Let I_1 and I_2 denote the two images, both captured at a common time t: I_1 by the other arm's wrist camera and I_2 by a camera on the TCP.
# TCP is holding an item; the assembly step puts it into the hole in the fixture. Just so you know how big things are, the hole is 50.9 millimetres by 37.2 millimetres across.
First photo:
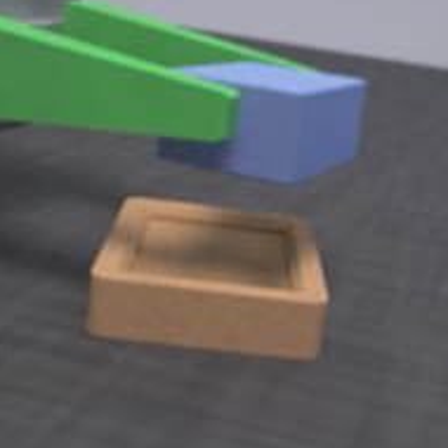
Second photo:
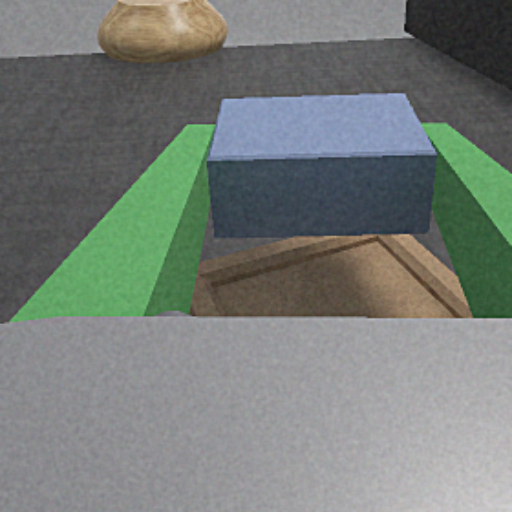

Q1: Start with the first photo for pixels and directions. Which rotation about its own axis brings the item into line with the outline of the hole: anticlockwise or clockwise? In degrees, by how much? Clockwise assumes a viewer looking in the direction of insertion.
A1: 23.8 deg anticlockwise
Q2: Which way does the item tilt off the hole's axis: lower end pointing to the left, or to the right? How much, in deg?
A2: 0.5 deg right
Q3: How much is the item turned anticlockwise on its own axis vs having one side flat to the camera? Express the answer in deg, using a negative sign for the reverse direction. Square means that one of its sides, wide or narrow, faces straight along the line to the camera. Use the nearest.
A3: -21.3
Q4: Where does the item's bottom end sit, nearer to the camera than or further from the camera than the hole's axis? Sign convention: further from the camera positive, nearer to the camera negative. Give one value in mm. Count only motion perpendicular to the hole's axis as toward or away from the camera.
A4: -0.1
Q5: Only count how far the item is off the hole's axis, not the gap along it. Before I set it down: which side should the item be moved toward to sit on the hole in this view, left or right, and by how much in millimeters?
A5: Left, 8.8 millimeters
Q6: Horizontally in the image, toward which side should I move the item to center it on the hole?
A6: The left.
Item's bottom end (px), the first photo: (262,159)
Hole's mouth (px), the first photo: (215,243)
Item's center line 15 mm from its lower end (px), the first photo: (270,97)
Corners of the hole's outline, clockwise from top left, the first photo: (150,206), (285,222), (295,288), (126,269)
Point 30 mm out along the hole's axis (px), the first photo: (229,124)
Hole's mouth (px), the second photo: (330,293)
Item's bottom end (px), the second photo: (317,198)
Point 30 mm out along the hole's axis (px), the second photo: (334,188)
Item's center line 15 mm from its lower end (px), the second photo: (316,142)
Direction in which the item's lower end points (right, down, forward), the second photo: [0.04, 0.89, 0.45]
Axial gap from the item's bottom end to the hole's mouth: 22.5 mm
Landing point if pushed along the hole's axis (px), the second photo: (315,272)
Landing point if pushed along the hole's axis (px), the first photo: (250,247)
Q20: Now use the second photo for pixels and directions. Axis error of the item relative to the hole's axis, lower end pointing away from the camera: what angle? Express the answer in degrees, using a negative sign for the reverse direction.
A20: 1.1
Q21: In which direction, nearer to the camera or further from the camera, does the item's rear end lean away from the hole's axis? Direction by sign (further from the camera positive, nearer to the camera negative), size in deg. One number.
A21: -1.1
